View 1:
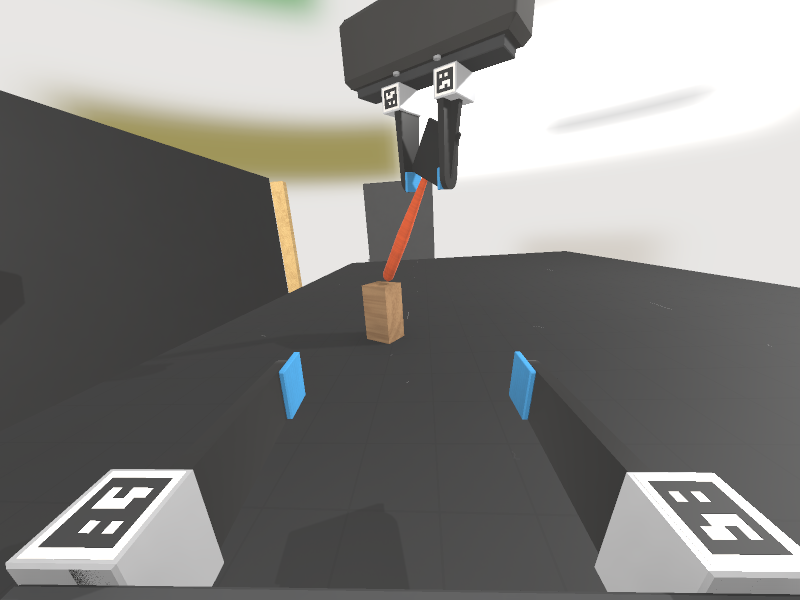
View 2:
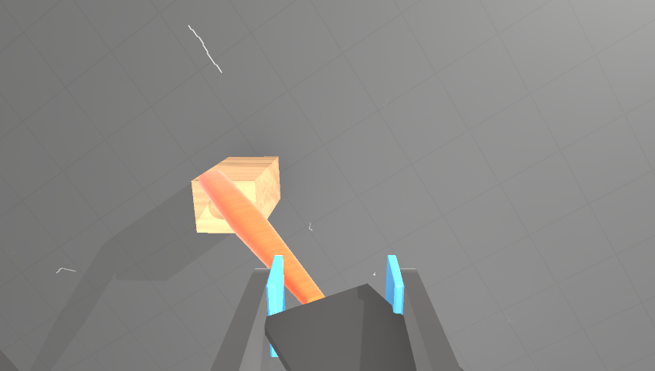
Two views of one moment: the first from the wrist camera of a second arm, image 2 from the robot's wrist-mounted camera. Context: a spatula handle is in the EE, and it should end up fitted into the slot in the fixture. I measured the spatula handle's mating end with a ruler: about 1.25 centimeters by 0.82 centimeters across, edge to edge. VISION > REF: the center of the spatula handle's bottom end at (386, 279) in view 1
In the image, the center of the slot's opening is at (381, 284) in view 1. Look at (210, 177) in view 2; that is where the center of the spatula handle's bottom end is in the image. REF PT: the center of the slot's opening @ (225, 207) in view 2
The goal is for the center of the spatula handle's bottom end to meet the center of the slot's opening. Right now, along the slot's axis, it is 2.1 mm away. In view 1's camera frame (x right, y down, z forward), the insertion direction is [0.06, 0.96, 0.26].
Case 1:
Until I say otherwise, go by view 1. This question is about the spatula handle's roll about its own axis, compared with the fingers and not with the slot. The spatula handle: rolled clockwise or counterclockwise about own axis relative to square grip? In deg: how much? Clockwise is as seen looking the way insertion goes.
Clockwise, 1°

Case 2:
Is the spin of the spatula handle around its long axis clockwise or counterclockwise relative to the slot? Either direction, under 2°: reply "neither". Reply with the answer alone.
neither

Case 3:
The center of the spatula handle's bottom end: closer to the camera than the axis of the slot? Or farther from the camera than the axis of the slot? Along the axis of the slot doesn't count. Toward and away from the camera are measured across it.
Farther

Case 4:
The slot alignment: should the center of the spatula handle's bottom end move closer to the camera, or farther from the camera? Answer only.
Closer

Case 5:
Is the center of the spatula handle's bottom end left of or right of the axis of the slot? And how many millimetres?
Right, 6.0 mm

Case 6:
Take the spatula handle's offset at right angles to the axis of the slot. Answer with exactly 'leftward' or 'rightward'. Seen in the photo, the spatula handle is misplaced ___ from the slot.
rightward

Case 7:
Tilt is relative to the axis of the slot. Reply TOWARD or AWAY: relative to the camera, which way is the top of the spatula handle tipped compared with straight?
TOWARD

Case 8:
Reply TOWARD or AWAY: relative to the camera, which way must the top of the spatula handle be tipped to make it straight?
AWAY

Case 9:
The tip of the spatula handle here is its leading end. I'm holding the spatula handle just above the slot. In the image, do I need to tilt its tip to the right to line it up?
Yes

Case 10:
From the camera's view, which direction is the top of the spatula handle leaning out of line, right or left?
Right
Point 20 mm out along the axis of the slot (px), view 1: (379, 264)
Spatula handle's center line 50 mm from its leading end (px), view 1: (402, 238)
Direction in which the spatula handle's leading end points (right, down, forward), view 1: [-0.33, 0.72, 0.61]
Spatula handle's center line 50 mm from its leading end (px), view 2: (244, 218)
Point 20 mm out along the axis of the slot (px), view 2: (210, 221)
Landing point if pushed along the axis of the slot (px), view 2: (211, 176)
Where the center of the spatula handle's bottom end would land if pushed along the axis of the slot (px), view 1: (386, 281)

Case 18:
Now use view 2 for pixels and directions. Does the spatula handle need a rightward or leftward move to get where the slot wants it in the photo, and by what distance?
Rightward, 5.4 mm

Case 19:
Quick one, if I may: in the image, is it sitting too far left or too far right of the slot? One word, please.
left
